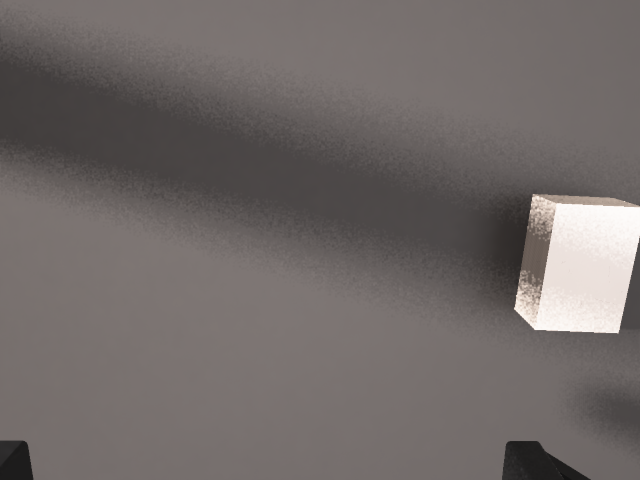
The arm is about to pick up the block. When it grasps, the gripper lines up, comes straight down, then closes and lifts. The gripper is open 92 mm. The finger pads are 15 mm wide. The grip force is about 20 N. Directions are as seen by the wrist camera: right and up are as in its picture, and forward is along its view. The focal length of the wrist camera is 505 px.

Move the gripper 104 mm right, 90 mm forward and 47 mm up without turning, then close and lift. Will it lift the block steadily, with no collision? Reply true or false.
true
